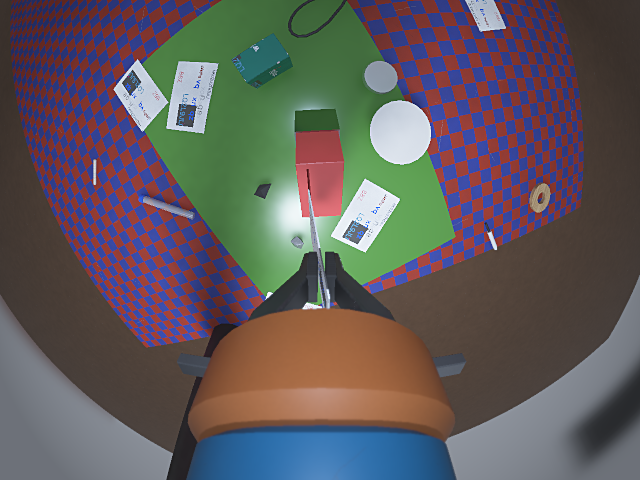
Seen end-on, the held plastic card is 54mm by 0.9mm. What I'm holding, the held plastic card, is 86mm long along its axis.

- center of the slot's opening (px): (309, 190)
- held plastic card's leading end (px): (310, 215)
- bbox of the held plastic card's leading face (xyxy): [307, 190, 312, 236]
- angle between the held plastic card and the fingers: 28.6 degrees
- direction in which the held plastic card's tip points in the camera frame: [-0.15, -0.77, 0.62]
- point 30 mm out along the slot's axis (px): (310, 215)
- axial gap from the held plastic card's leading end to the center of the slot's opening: 41.6 mm
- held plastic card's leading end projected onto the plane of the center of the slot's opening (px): (308, 179)
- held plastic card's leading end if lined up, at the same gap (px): (310, 226)
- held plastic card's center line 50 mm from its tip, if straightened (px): (312, 273)
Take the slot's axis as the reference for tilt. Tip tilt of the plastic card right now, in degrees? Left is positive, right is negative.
+5.5°
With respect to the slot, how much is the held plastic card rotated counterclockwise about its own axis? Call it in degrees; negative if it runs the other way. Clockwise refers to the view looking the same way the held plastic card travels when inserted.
-1.1
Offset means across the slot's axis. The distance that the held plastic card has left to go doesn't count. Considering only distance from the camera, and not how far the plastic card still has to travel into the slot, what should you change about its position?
Move it farther from the camera
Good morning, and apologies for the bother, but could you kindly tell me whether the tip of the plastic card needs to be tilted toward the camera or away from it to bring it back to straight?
Toward
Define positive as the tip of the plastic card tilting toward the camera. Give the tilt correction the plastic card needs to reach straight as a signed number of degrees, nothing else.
6.1
